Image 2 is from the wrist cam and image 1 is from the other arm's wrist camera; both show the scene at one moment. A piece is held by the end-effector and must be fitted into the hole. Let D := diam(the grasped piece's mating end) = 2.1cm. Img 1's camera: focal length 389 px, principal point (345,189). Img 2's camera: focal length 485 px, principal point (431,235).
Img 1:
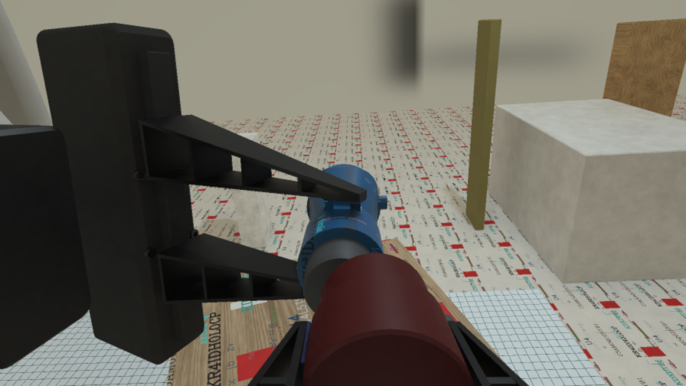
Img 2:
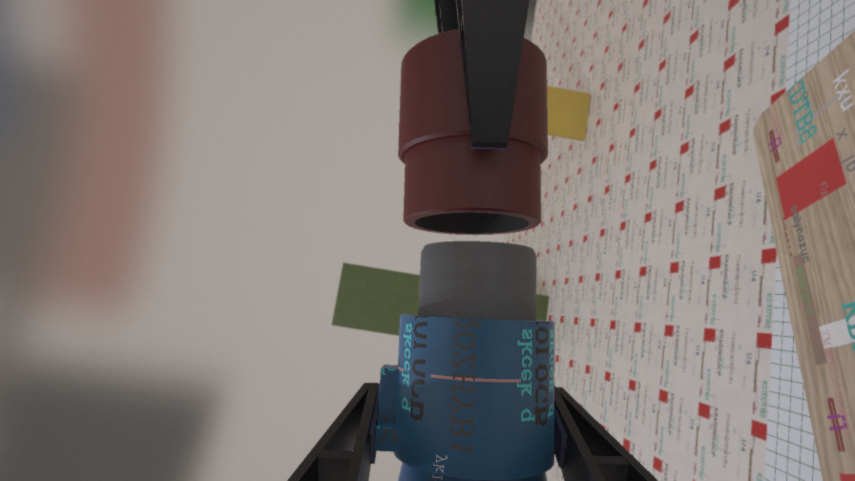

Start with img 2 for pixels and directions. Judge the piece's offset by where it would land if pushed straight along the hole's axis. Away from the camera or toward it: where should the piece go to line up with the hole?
Away from it
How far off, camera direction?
8.6 mm too close to the camera.
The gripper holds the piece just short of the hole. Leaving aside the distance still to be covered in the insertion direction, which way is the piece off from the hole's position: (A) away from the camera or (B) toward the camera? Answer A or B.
B
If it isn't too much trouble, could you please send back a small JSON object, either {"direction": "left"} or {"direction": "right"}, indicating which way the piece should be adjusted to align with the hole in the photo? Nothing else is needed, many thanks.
{"direction": "left"}
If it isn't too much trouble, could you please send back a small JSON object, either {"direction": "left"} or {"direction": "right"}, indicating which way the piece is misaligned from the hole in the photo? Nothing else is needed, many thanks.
{"direction": "right"}
